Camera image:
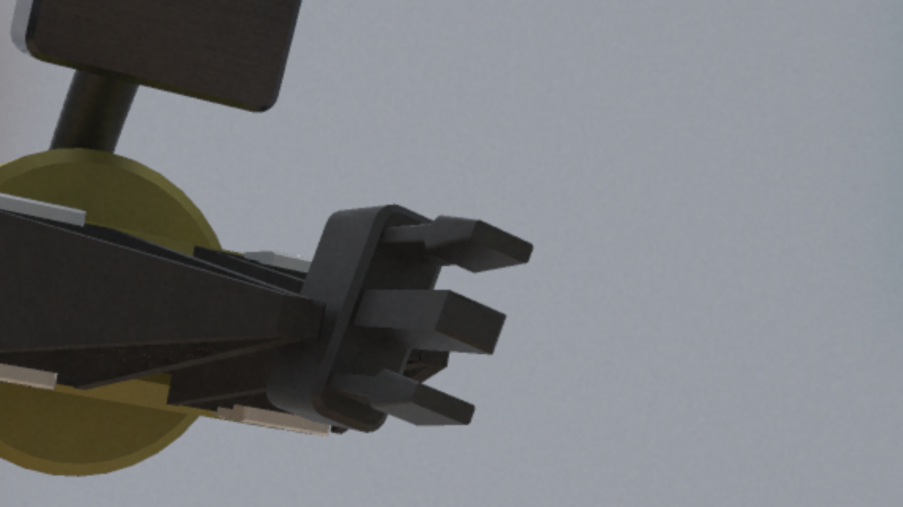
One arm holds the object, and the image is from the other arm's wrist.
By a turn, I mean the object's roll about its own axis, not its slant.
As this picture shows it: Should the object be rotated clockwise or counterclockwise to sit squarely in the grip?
Counterclockwise
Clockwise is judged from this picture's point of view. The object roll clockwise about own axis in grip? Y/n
Yes
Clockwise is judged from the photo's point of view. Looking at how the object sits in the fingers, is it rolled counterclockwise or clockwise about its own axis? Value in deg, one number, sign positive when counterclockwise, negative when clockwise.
-11
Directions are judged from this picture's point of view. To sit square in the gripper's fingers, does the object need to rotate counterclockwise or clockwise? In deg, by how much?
11 deg counterclockwise
